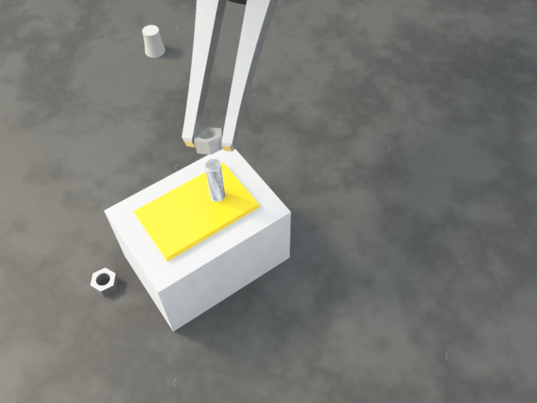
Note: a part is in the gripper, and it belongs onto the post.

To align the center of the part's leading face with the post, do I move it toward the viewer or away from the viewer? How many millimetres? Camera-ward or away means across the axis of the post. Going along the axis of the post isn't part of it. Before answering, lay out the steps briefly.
Lower end at [210, 147], post at [212, 164]
Gap along the axis ≈ 14.9 mm
Pushed straight on, it lands at [213, 163]
Its miss has a component of 1.2 px away from the viewer
Scale that way ≈ 1.28 px/mm
Offset = 1.2 / 1.28 = 0.9 mm
So: Toward, 0.9 mm

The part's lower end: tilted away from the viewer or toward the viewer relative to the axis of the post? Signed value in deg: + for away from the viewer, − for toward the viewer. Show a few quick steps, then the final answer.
Lower end at [210, 147]
10 mm back along its center line: [207, 132]
If it were straight, that would be at [209, 135]
The difference has a component of 4.5 px away from the viewer
At about 1.3 px/mm, that's 4.5 / 1.3 = 3.5 mm
Its top leans asin(3.5 / 10) = 20° that way, so its lower end points toward the viewer
So: -20

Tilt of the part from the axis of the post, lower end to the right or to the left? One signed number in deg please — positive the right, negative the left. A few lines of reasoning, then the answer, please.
Lower end at [210, 147]
10 mm back along its center line: [207, 132]
If it were straight, that would be at [209, 135]
The difference has a component of 1.3 px to the left
At about 1.75 px/mm, that's 1.3 / 1.75 = 0.7 mm
Its top leans asin(0.7 / 10) = 4° that way, so its lower end points to the right
So: 4
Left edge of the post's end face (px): [205, 165]
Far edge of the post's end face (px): [211, 158]
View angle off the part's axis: 61°
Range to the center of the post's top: 34.5 cm
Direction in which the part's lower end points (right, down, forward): [0.15, 0.80, 0.58]
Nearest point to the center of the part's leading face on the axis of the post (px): [210, 148]
